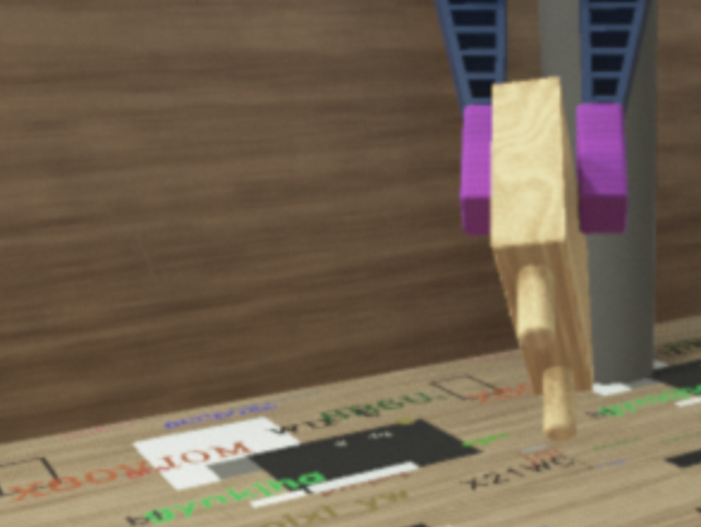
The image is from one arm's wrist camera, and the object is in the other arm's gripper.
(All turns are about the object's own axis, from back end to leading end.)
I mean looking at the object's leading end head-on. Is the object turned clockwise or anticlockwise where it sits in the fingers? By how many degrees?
Anticlockwise, 8°
